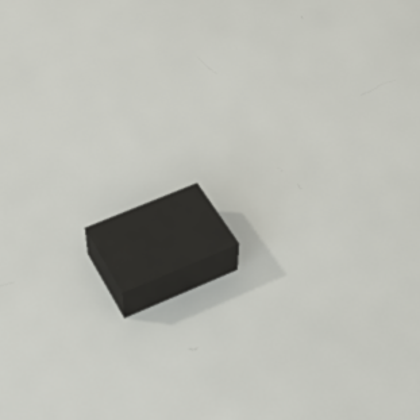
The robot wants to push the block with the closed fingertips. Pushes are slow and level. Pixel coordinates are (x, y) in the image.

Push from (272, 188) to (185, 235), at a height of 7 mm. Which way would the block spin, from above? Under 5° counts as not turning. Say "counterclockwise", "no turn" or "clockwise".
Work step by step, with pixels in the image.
In the image, it goes mostly left.
The center of mass is at (161, 248).
The push's line passes through the center of mass.
Pushing left, through the center of mass, slides it with almost no turn.
Answer: no turn
